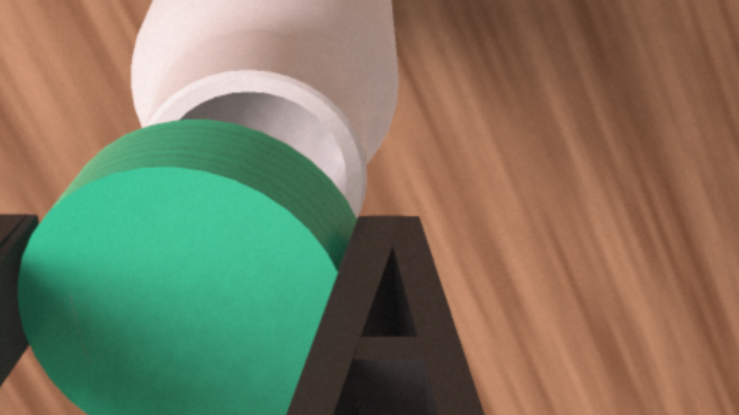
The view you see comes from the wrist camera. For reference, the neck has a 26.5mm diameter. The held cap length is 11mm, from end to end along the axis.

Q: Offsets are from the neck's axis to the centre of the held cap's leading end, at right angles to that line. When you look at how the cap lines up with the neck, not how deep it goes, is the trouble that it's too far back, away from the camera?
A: No
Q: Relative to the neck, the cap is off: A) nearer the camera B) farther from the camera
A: A
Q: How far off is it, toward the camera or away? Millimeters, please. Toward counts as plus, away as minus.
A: +1.8 mm
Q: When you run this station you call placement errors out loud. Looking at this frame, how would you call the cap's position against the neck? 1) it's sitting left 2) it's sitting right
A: 1
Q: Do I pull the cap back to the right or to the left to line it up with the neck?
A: right
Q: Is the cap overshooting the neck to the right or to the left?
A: left
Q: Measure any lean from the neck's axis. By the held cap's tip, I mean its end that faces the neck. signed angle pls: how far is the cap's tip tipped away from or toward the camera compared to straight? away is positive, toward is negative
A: -4.6°
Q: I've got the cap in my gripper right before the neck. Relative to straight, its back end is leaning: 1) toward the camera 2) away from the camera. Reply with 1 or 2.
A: 2
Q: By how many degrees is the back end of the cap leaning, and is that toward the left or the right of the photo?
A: 9.0°, toward the left.
